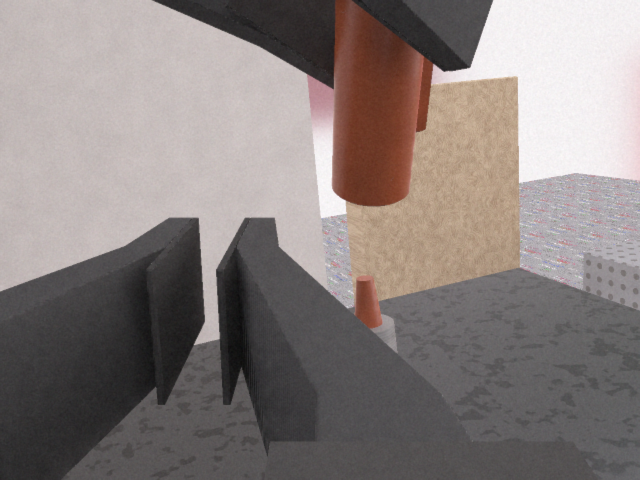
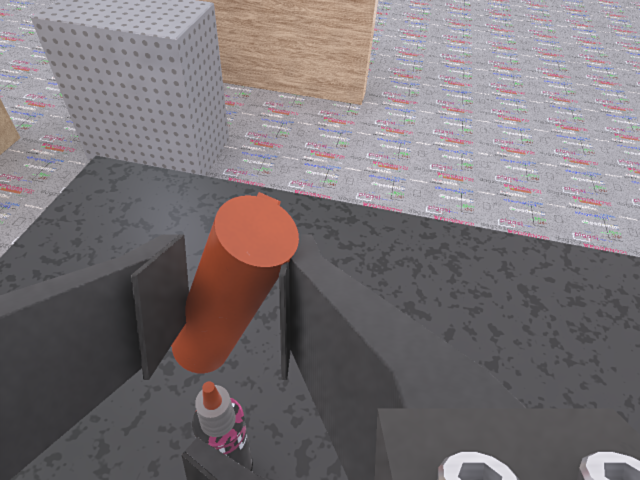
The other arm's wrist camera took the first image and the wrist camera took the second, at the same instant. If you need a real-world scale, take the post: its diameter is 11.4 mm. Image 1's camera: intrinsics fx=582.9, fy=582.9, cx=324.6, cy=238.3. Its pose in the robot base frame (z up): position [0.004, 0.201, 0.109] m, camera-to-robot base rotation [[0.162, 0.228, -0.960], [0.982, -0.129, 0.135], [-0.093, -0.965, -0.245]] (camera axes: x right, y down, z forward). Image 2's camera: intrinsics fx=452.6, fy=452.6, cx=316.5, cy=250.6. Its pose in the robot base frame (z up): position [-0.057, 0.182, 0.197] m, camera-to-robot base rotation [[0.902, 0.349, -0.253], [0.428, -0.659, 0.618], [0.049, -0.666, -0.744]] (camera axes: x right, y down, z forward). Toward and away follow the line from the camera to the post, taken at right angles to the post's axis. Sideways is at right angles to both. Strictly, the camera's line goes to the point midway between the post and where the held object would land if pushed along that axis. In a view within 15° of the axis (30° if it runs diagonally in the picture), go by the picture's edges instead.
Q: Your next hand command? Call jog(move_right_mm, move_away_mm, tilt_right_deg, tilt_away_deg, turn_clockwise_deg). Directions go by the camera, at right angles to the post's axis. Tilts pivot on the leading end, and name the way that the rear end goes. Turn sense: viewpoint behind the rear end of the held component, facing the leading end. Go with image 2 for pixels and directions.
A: jog(-1.1, -3.0, -15, 14, 0)
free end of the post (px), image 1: (364, 278)
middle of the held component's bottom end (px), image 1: (370, 187)
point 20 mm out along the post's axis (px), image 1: (356, 177)
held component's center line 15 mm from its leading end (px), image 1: (375, 113)
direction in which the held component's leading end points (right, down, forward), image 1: [-0.01, 0.83, 0.56]
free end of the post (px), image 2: (208, 387)
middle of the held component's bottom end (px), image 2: (201, 345)
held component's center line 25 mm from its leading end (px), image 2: (221, 303)
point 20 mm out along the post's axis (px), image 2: (198, 352)
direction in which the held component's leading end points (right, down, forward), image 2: [-0.38, 0.53, 0.76]
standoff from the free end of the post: 17.6 mm
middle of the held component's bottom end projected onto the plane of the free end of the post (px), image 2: (209, 376)
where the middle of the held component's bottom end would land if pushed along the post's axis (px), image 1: (376, 273)
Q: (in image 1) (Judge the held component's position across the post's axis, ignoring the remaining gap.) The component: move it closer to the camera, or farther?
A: Closer
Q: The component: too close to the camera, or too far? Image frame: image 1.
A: Too far
